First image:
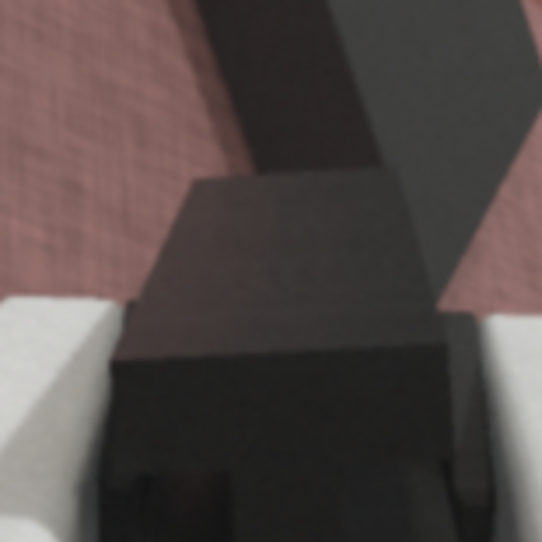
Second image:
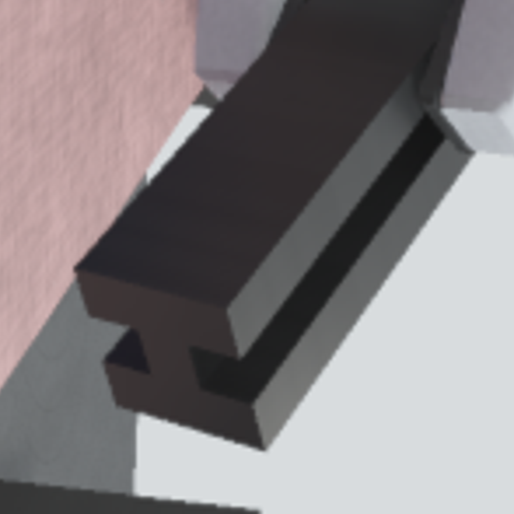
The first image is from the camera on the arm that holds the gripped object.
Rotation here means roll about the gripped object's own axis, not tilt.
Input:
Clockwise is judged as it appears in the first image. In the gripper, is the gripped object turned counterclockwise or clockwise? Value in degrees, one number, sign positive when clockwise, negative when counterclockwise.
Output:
-5
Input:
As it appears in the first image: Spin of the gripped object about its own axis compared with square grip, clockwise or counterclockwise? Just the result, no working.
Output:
Counterclockwise
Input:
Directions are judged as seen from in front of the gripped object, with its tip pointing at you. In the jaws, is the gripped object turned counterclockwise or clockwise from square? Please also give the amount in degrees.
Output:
5 degrees clockwise
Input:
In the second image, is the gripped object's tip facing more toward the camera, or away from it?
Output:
Toward
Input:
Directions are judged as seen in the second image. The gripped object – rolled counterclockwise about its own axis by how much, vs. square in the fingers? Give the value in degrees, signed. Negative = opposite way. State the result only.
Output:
-5
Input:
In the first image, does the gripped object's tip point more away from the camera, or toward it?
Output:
Away
